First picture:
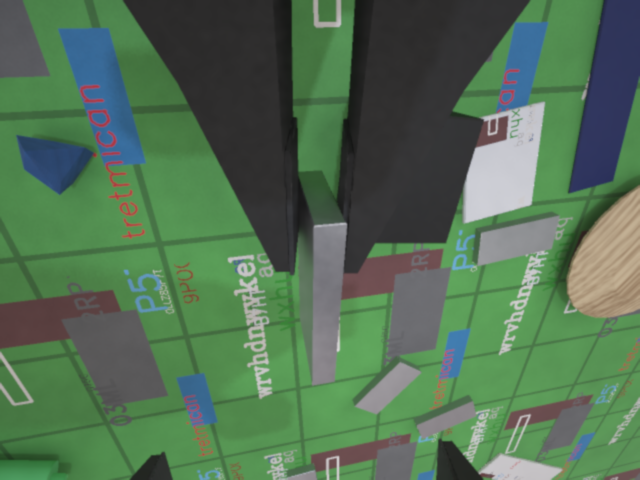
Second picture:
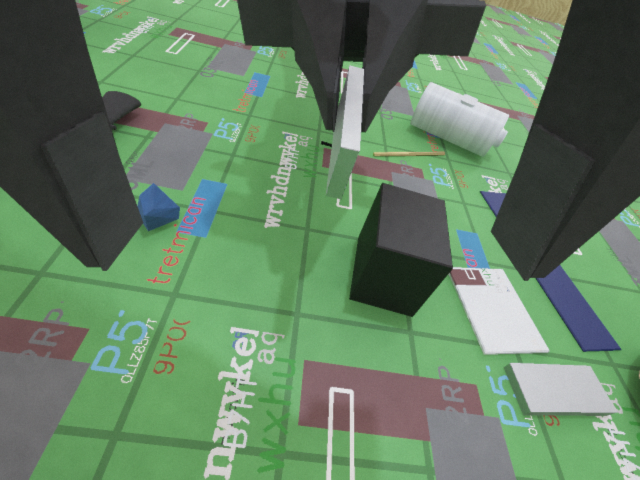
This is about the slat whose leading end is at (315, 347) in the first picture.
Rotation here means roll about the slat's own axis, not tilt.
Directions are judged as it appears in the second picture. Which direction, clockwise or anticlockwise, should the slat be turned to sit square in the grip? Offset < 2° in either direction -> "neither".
Anticlockwise
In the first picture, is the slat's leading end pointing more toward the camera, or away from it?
Away
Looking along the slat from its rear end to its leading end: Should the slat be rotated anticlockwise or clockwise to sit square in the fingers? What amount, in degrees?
11° clockwise
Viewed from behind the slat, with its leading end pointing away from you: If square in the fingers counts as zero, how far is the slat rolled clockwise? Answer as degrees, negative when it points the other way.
-11
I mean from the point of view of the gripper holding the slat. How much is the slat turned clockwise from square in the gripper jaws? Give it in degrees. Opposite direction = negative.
-11
